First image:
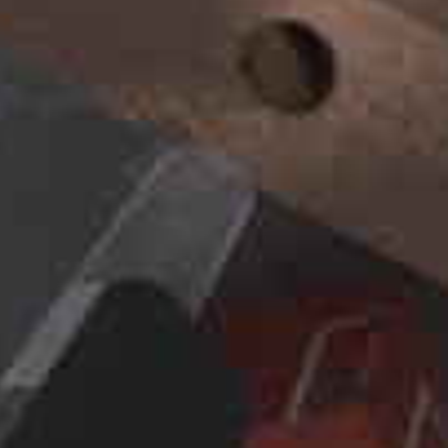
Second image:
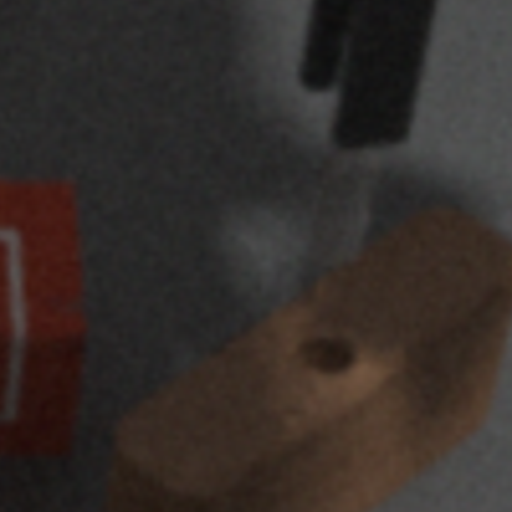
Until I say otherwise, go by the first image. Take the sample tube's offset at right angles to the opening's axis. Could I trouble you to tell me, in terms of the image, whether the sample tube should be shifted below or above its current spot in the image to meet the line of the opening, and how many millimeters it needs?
Above, 3 mm

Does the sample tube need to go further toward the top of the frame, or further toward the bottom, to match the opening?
Further toward the top

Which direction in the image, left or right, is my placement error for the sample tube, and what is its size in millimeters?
Left, 3 mm

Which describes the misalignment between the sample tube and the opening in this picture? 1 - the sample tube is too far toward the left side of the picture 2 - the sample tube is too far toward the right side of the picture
1
